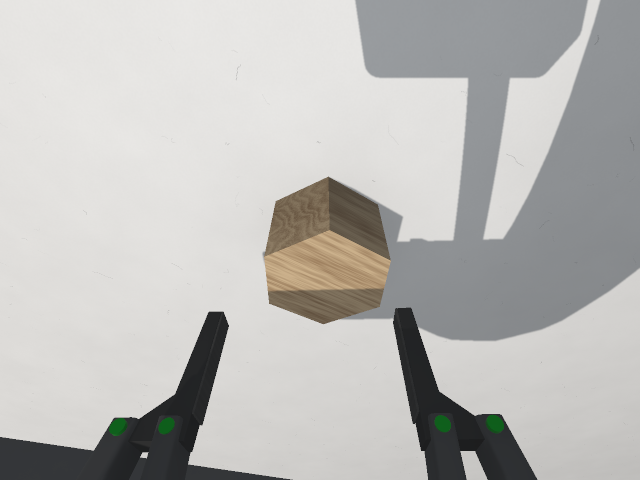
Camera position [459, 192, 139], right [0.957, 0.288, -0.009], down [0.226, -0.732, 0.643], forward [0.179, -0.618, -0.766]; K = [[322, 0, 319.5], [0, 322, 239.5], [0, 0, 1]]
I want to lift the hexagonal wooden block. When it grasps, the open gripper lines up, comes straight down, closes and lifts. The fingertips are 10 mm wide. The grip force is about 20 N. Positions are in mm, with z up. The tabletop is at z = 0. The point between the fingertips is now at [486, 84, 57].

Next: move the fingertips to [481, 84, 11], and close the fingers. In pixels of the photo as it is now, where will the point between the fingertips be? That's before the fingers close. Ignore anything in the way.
[303, 242]

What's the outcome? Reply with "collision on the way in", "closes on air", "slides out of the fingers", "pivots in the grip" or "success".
collision on the way in

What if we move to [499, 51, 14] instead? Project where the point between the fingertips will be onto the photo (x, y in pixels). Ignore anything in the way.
[318, 293]

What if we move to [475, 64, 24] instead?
[281, 284]
